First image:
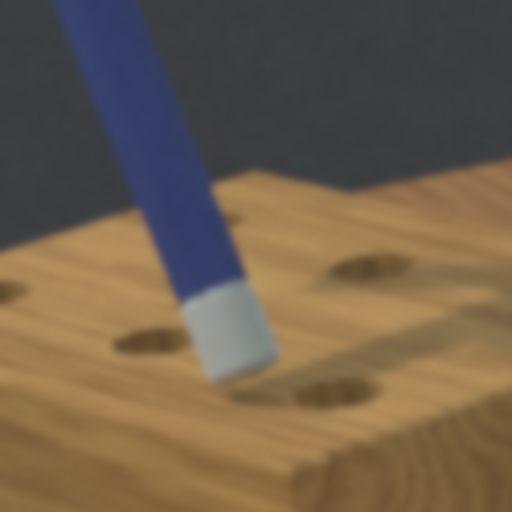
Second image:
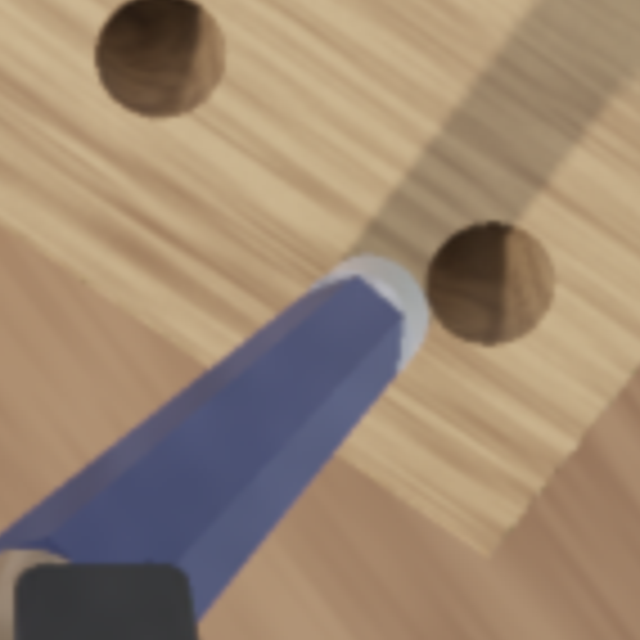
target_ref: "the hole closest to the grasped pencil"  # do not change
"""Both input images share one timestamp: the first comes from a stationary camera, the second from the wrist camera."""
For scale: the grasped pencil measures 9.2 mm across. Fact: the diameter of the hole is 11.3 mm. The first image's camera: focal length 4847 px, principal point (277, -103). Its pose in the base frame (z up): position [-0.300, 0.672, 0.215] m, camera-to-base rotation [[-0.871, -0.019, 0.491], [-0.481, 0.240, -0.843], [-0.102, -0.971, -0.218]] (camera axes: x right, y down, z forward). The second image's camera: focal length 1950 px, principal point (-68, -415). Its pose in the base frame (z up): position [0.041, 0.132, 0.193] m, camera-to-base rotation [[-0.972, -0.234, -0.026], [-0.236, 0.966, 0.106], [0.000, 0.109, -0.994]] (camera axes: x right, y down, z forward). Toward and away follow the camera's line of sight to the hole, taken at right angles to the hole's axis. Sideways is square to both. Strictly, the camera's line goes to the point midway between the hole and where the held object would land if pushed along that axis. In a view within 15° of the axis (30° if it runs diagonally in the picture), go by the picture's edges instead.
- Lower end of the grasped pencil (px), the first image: (248, 376)
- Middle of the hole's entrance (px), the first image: (338, 393)
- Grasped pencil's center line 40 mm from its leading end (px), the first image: (122, 70)
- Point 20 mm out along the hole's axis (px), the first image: (322, 234)
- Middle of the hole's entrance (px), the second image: (490, 284)
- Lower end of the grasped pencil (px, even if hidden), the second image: (374, 309)
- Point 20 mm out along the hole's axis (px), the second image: (564, 405)
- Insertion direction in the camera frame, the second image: [0.00, -0.11, 0.99]
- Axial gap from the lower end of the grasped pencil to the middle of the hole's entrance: 0.3 cm
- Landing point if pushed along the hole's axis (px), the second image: (367, 295)
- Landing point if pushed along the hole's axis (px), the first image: (251, 397)

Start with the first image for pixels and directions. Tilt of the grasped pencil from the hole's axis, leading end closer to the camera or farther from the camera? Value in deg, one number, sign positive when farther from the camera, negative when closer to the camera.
-23

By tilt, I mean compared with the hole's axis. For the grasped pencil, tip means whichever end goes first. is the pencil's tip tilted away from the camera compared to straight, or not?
no

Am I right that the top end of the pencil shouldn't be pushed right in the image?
No

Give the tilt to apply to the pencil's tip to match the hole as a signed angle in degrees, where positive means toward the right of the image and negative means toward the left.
-16°

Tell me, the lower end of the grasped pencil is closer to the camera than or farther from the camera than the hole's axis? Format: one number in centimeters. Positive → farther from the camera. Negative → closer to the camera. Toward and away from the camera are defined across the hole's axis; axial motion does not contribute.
0.2

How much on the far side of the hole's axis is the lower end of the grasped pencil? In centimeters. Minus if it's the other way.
0.2

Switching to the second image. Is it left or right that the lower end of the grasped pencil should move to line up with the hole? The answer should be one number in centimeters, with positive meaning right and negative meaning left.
1.0

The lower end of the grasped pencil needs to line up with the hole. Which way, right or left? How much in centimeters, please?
Right, 1.0 cm
